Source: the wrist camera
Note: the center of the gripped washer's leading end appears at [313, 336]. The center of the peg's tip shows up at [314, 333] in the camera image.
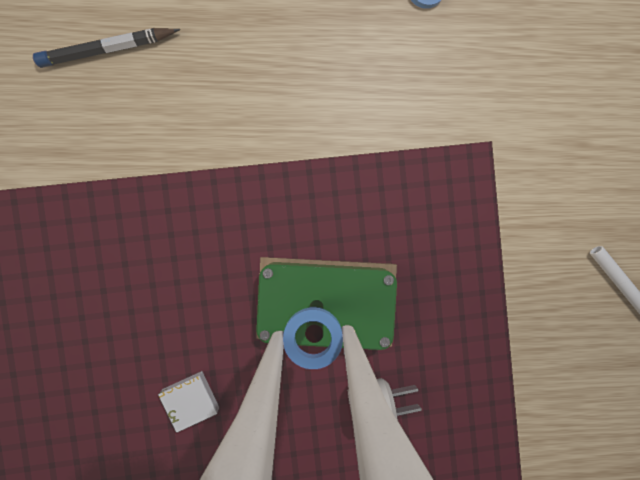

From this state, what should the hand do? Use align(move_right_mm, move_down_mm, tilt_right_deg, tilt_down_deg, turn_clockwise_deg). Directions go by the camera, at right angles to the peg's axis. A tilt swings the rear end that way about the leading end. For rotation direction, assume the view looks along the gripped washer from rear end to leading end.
align(0.3, 1.6, 0, 0, 0)

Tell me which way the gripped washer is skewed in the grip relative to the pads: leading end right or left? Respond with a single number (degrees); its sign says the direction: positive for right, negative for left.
-0.1

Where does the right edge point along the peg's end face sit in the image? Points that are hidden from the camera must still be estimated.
[323, 333]

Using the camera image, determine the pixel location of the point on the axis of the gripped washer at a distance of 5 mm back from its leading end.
[313, 339]

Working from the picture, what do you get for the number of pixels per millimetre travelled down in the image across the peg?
2.2

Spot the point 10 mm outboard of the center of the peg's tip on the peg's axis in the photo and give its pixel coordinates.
[313, 340]

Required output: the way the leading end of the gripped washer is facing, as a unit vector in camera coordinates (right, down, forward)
[0.01, -0.04, 1.00]

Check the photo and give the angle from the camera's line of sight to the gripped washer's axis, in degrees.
15.4

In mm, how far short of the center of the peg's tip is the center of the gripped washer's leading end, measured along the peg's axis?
9.6 mm

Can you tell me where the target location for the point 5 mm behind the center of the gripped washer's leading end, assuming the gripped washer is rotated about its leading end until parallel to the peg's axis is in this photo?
[312, 339]

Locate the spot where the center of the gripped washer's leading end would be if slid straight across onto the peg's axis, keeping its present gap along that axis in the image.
[313, 339]

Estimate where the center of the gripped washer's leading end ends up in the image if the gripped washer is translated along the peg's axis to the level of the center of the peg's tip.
[313, 330]
